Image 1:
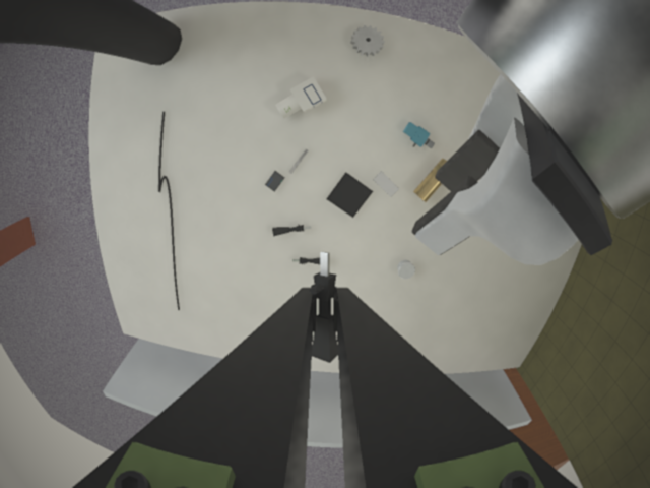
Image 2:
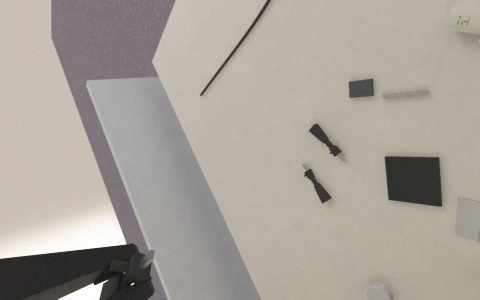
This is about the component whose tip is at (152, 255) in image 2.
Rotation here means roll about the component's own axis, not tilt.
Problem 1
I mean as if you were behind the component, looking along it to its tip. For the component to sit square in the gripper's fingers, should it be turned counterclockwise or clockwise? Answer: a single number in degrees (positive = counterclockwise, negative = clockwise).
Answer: -32
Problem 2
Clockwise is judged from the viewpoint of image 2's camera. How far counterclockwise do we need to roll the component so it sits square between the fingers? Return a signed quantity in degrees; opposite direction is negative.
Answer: 32
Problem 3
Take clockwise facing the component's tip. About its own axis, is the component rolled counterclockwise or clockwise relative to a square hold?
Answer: Clockwise
